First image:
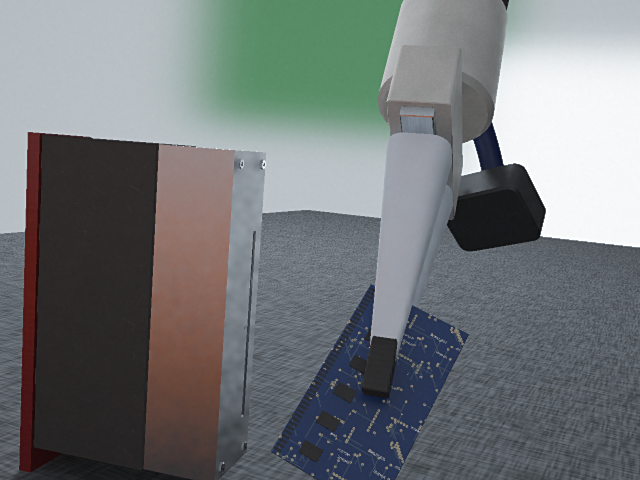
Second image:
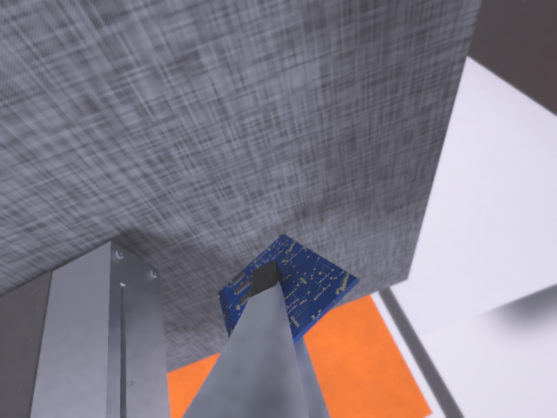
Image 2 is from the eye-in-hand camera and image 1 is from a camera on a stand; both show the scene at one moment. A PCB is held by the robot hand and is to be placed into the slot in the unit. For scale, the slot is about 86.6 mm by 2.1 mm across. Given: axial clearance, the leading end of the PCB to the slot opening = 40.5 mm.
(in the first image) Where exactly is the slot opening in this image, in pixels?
x=248, y=325
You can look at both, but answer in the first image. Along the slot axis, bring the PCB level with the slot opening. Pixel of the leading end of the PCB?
x=236, y=349
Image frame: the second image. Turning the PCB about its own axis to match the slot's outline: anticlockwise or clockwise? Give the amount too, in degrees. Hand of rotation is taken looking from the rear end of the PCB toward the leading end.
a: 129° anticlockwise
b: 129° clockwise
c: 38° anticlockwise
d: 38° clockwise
c
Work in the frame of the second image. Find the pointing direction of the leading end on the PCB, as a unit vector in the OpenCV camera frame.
[-0.74, 0.65, -0.14]
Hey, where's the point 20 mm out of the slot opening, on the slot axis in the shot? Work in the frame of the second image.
x=167, y=361
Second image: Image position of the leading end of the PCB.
x=226, y=327
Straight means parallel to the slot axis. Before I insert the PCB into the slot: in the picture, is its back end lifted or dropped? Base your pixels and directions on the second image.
Lifted
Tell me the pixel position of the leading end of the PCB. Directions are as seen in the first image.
x=323, y=363
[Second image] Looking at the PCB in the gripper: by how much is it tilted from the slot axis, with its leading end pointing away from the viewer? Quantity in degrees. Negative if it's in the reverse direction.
-10
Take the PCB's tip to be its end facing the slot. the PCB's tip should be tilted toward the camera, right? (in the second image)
no
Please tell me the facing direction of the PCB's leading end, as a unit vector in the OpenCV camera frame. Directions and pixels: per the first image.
[-0.87, -0.44, 0.24]
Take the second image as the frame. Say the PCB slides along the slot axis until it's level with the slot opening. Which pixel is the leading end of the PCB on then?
x=145, y=365
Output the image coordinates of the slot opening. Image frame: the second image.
x=123, y=382
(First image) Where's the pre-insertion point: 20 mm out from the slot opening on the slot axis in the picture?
x=289, y=331
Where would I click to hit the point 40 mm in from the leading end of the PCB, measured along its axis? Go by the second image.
x=296, y=263
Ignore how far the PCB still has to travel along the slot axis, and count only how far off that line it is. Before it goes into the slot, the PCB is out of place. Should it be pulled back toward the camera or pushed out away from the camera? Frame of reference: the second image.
Pulled back
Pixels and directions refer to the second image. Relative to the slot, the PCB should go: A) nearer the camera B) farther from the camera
A
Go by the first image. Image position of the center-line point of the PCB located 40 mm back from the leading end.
x=407, y=409
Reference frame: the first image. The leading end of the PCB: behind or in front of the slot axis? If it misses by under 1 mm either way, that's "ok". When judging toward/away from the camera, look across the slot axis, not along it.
In front
